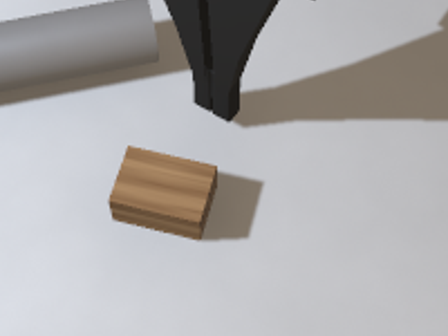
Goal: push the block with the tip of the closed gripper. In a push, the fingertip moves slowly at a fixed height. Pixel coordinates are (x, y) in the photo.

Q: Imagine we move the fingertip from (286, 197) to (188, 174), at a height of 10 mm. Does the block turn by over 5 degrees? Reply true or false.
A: true
